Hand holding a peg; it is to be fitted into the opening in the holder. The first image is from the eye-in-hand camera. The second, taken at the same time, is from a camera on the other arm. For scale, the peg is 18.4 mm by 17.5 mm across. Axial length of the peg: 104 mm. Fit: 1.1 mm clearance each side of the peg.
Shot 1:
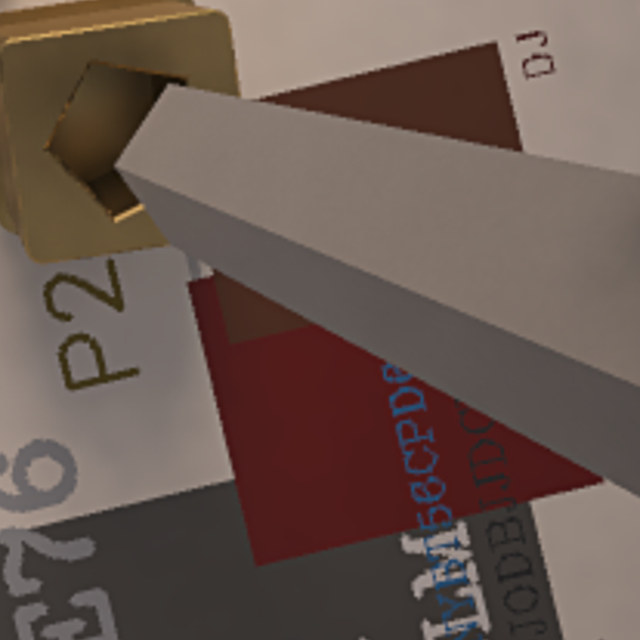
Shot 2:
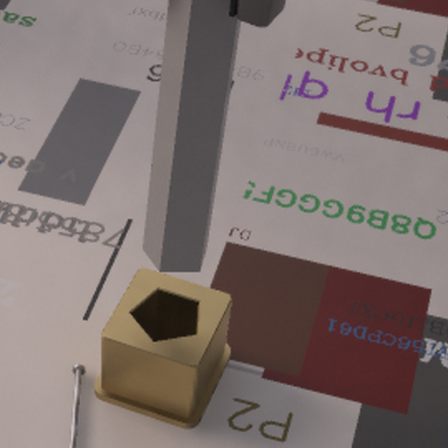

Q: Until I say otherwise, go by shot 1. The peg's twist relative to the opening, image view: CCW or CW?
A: CW
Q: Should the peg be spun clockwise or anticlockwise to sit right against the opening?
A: anticlockwise
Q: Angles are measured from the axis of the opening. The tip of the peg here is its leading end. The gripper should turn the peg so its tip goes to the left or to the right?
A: So the tip goes to the right.
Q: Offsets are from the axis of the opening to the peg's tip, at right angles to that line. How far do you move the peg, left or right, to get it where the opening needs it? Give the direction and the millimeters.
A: 3.1 mm left
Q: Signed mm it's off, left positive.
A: -3.1 mm
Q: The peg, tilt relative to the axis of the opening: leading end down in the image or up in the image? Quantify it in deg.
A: Down, 2°
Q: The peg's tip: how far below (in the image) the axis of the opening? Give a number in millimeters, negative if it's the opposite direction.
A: -0.5
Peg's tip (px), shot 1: [194, 163]
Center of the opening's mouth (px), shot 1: [128, 137]
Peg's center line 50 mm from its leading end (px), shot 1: [489, 265]
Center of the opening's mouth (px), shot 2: [167, 315]
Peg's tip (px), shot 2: [176, 255]
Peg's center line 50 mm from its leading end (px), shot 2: [197, 92]
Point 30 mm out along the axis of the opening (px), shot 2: [173, 240]
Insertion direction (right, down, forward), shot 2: [-0.03, 0.62, 0.78]
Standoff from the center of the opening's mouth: 21.4 mm
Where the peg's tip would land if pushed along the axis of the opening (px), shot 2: [171, 307]
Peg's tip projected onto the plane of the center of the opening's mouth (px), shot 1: [152, 133]
